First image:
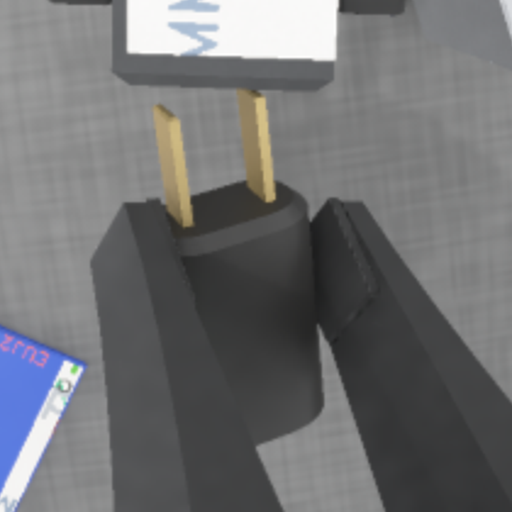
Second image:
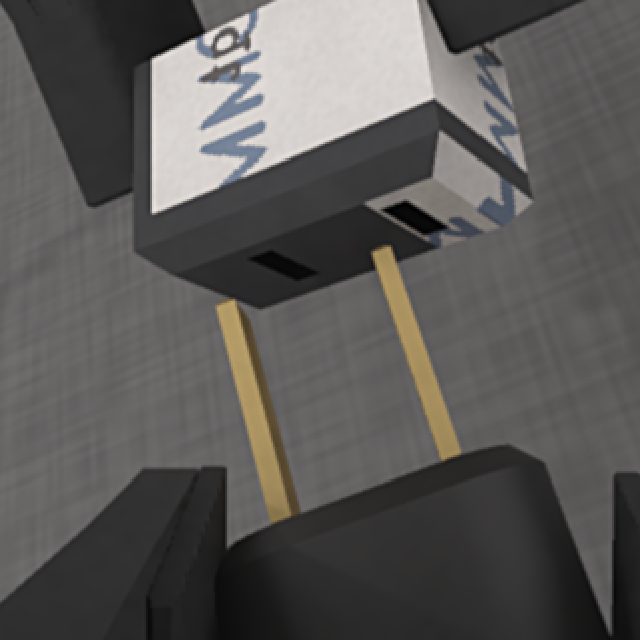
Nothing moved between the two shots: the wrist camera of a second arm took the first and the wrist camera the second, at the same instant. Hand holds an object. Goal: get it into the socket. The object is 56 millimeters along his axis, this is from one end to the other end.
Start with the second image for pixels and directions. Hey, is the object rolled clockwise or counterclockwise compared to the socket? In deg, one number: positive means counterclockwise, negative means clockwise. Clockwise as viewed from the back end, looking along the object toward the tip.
-26
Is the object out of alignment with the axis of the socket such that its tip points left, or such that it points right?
left
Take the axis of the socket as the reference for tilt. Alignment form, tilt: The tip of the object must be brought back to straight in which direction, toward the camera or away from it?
The tip must be brought back 4° away from the camera.
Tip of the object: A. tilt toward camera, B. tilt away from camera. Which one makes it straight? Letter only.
B
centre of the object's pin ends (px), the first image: (208, 99)
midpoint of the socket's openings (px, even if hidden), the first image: (234, 79)
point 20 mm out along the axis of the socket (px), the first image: (230, 217)
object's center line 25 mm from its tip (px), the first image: (227, 256)
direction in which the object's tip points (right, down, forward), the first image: [-0.11, -0.94, -0.32]
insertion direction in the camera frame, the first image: [0.03, -0.98, -0.18]
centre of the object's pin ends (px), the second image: (307, 282)
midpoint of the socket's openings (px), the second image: (348, 242)
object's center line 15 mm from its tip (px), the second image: (364, 472)
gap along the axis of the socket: 2.6 mm
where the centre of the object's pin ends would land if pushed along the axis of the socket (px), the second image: (305, 252)
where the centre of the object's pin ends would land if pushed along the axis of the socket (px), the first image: (208, 80)
